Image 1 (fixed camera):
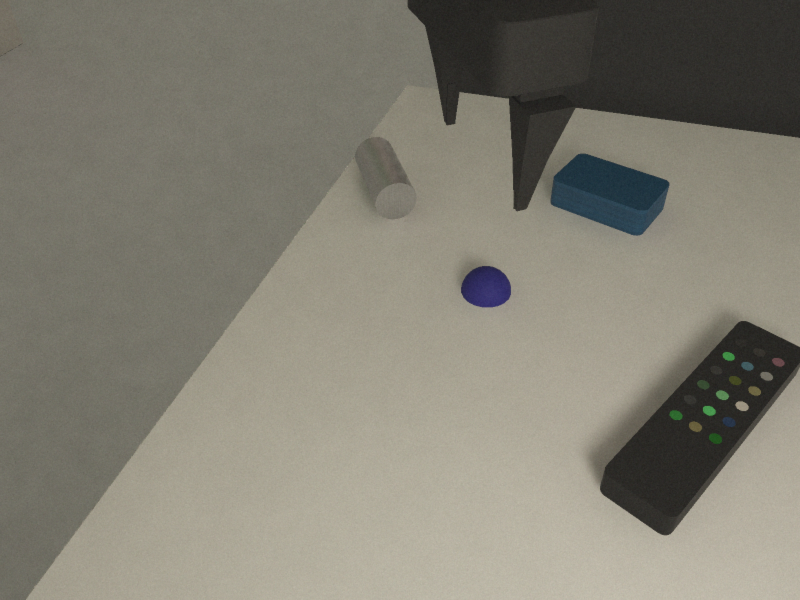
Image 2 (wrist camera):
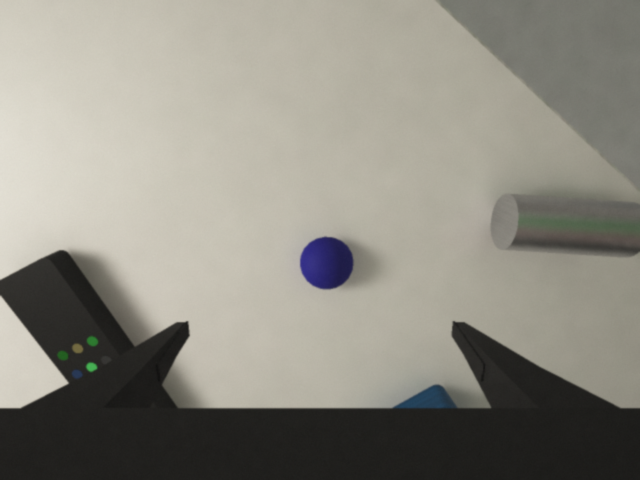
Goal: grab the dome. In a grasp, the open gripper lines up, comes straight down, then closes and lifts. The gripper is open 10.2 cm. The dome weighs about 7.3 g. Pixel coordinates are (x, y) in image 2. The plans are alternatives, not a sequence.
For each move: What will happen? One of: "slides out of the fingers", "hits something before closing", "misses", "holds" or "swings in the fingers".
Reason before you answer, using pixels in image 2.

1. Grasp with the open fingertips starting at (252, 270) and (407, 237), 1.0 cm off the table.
Way in: clear.
The fingers overlap it by 0.8 cm from their tips.
They meet a corner or a slope.
That's too steep for friction to hold.
Answer: slides out of the fingers

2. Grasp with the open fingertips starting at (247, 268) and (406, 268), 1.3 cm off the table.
Way in: clear.
The fingers overlap it by 0.5 cm from their tips.
They meet a corner or a slope.
That's too steep for friction to hold.
Answer: slides out of the fingers
